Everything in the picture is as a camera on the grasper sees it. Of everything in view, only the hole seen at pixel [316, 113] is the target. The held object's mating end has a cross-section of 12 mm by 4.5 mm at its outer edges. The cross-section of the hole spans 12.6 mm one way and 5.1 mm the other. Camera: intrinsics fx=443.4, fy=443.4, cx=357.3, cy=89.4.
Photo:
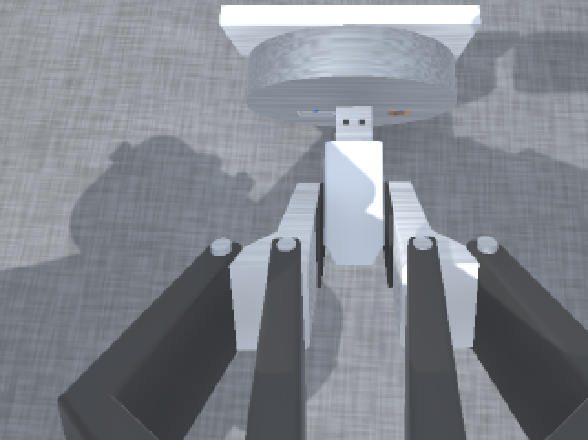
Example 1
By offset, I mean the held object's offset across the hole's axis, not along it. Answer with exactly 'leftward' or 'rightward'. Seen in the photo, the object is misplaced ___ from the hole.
rightward
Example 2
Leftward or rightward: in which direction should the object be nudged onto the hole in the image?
Leftward
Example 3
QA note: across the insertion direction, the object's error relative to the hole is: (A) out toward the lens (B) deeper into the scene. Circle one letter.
A
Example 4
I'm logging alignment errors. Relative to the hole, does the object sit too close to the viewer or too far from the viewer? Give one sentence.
It sits too close to the viewer.
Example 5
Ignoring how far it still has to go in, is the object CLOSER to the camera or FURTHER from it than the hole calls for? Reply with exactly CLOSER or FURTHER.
CLOSER
